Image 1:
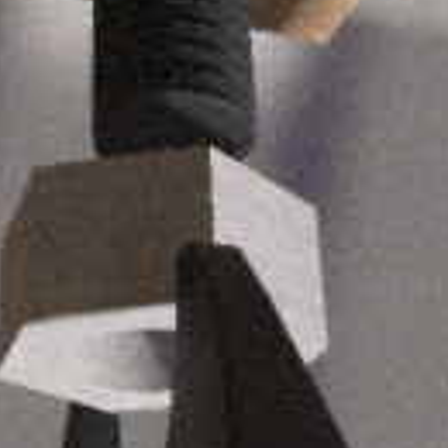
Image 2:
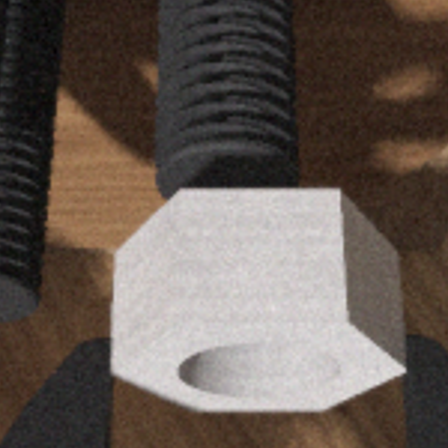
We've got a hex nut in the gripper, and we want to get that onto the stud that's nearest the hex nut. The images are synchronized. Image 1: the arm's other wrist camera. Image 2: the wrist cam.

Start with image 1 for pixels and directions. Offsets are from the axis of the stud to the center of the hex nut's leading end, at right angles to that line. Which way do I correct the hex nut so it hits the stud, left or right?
right

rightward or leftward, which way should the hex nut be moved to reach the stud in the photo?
rightward

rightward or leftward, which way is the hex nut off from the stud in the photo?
leftward

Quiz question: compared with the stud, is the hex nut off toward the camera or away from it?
Away from it
